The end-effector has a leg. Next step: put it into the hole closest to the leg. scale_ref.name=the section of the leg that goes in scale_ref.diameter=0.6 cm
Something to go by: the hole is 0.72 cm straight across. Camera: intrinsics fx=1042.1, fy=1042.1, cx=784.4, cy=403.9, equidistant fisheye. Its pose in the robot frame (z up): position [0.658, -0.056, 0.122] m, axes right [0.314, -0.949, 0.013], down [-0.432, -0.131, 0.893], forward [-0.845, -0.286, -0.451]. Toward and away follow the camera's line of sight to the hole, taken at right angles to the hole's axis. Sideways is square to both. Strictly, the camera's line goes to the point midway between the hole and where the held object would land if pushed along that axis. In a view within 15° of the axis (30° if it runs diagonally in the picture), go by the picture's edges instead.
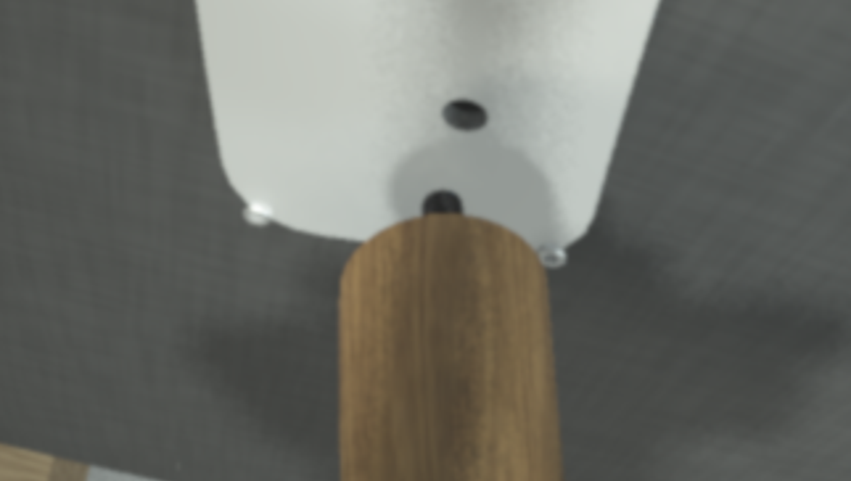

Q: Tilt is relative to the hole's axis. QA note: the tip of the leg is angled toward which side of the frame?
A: Left
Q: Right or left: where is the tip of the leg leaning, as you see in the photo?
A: left
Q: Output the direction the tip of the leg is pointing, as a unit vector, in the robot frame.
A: [-0.22, 0.16, -0.96]
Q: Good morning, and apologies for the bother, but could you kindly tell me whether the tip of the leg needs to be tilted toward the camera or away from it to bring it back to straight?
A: Toward
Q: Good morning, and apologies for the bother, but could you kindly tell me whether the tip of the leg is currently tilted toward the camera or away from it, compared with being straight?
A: Away
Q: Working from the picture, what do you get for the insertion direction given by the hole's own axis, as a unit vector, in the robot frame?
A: [0.00, 0.00, -1.00]
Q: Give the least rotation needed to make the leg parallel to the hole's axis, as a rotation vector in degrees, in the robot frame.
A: [-9, -13, 0]
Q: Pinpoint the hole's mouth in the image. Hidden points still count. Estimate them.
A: [464, 115]
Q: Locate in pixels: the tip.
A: [442, 204]
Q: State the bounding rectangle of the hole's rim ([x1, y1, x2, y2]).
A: [441, 99, 488, 131]
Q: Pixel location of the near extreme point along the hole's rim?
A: [468, 100]
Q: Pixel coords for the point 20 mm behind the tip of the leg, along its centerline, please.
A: [444, 308]
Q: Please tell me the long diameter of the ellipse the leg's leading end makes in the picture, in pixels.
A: 41
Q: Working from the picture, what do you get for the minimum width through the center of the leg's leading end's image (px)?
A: 31
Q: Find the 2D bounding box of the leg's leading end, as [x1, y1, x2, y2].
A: [422, 188, 462, 220]
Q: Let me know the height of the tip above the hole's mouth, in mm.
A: 17.1
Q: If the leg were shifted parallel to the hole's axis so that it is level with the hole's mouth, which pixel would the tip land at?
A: [462, 113]
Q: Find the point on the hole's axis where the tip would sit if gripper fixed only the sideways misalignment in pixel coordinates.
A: [445, 206]
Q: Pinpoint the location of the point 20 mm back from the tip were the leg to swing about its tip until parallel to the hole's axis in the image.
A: [418, 327]
